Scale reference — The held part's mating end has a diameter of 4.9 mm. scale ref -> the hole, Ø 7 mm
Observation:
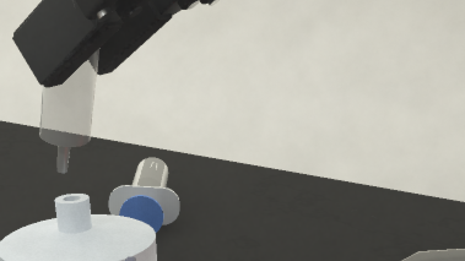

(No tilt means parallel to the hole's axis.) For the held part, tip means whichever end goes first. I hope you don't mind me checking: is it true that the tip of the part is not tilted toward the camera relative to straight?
Yes

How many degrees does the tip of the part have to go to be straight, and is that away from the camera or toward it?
13°, toward the camera

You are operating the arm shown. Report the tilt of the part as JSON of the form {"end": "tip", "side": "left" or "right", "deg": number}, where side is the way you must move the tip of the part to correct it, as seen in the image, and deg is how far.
{"end": "tip", "side": "right", "deg": 10}

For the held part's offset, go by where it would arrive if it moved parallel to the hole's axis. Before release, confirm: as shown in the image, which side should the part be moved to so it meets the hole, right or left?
Right

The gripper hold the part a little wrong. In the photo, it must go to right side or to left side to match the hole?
Right side
